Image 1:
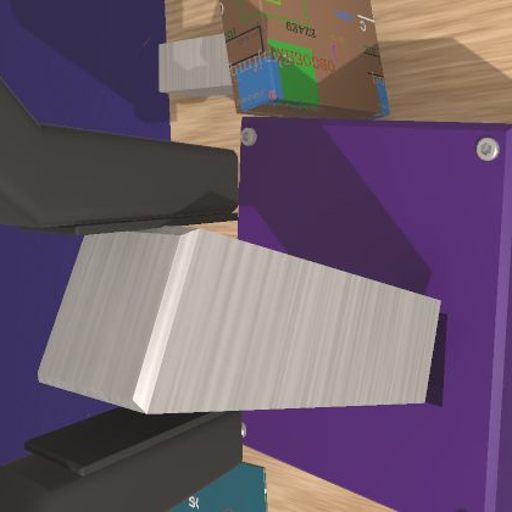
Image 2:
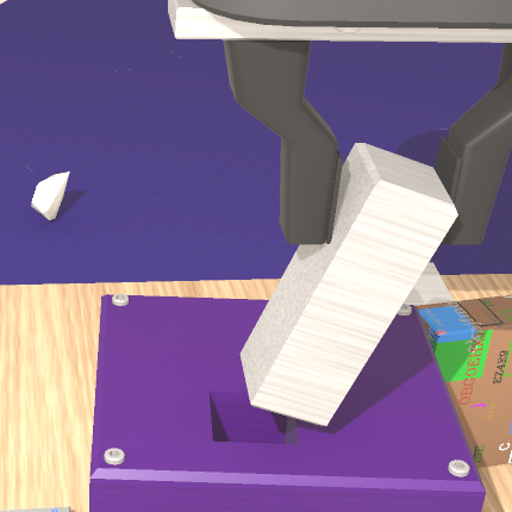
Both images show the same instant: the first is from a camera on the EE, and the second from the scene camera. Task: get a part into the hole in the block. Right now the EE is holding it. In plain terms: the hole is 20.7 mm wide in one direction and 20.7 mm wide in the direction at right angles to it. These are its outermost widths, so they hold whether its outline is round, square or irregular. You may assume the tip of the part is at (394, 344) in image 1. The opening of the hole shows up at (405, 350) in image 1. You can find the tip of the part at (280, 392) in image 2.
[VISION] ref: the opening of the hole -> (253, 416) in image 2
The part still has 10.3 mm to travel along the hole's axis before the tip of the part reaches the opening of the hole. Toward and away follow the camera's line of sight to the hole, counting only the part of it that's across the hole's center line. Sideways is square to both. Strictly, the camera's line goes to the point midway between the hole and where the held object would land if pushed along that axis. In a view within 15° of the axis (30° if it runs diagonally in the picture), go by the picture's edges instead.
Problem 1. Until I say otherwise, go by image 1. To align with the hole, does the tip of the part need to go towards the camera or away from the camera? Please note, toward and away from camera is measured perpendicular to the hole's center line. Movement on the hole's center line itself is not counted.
Away
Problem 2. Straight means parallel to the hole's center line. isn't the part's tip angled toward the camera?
no
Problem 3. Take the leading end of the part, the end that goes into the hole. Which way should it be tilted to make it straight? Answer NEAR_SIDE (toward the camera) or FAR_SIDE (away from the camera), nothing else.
NEAR_SIDE
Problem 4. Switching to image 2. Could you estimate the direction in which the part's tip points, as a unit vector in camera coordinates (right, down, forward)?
[-0.36, 0.77, 0.52]
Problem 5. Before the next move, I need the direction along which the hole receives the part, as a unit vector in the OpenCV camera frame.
[-0.03, 0.84, 0.54]
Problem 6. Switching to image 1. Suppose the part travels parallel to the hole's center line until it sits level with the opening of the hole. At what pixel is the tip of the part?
(421, 331)
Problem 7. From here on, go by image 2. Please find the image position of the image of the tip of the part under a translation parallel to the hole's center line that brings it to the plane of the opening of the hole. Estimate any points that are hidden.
(275, 427)
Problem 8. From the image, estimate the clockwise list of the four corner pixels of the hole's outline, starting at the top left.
(209, 391), (290, 393), (299, 444), (212, 441)
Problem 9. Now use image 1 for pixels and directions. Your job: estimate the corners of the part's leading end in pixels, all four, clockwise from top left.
(368, 298), (437, 306), (423, 395), (352, 380)
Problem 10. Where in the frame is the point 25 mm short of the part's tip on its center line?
(317, 333)
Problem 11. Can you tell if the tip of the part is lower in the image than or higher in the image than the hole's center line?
Higher
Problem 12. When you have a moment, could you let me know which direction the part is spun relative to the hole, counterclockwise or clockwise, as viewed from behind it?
Counterclockwise
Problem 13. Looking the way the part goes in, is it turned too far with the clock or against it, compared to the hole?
Against it
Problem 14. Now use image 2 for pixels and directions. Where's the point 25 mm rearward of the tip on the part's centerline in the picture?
(327, 311)
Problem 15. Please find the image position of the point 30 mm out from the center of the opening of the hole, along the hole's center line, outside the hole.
(264, 313)
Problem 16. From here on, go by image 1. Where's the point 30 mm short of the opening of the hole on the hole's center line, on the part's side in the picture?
(310, 397)
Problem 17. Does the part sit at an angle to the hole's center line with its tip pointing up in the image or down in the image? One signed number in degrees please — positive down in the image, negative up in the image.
16
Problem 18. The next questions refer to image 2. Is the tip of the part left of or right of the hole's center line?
Right
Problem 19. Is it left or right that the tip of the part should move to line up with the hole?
Left
